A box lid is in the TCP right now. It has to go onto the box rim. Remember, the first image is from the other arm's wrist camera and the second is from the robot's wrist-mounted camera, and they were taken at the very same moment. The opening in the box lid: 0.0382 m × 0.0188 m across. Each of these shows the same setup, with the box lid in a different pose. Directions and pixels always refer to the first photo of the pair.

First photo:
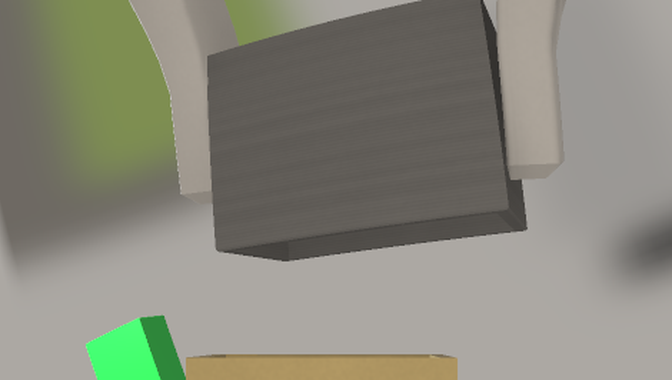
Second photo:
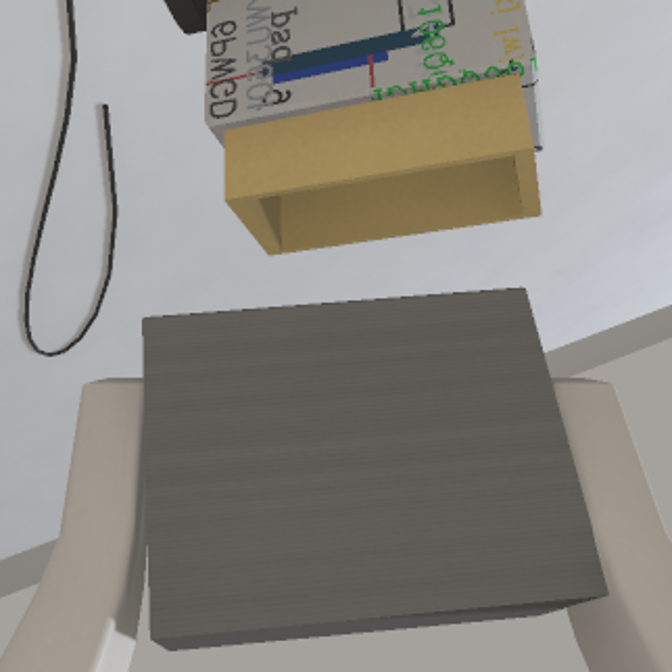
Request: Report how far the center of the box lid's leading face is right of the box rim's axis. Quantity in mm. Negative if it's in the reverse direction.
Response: 8
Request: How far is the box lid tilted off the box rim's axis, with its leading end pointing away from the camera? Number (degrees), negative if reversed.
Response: 0
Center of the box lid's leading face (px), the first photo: x=377, y=239

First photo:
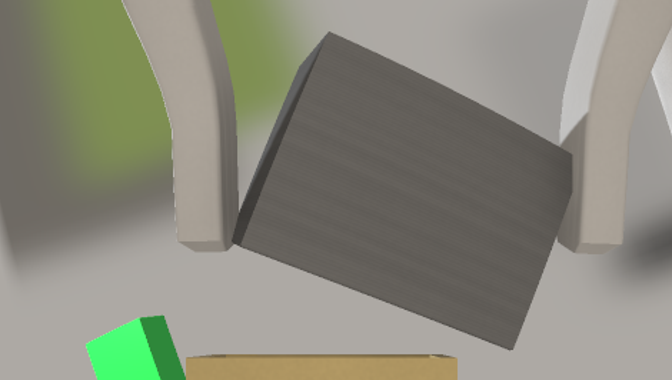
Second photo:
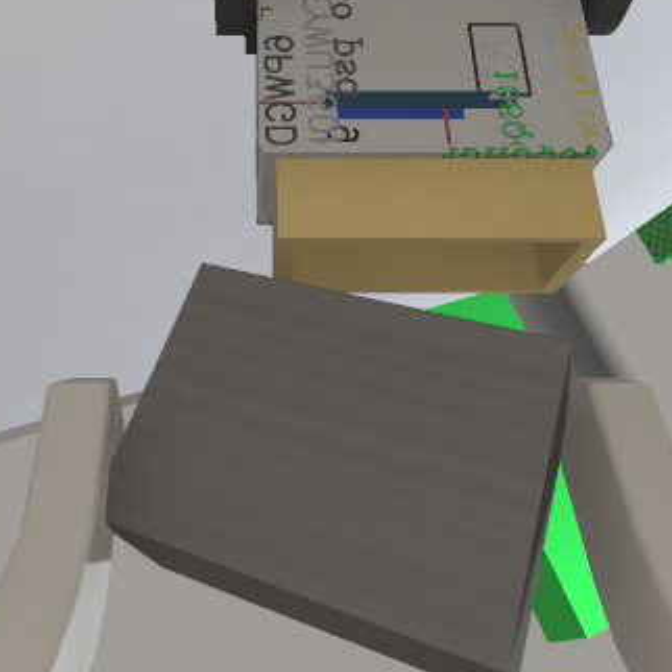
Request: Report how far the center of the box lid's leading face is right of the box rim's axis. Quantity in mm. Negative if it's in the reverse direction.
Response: 6
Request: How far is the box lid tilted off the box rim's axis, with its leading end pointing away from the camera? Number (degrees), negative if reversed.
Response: 5
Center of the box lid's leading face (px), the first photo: x=364, y=293
